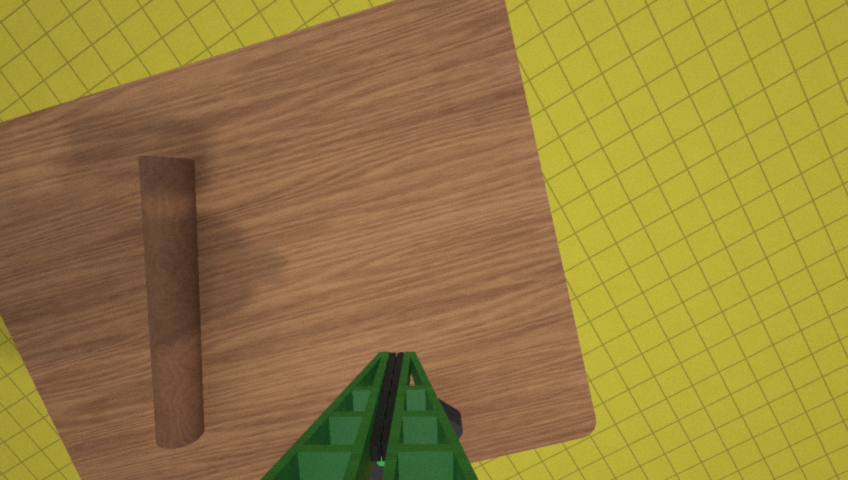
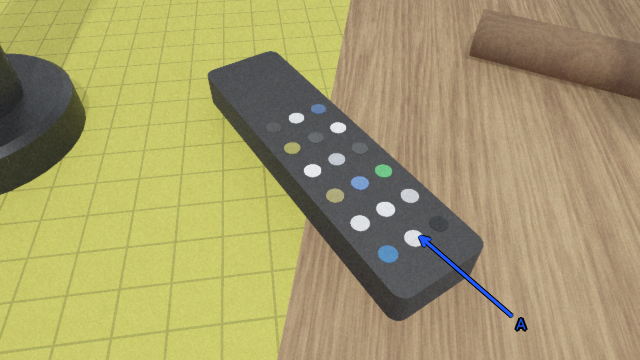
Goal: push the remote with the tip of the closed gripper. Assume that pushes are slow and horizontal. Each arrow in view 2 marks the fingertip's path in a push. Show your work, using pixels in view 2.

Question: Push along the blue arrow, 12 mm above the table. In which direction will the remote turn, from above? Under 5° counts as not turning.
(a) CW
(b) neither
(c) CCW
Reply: Center of mass: (320, 156)
Path: (511, 315) to (420, 237)
The line of the push goes through the center of mass.
That leaves almost no lever to turn it.
Answer: b
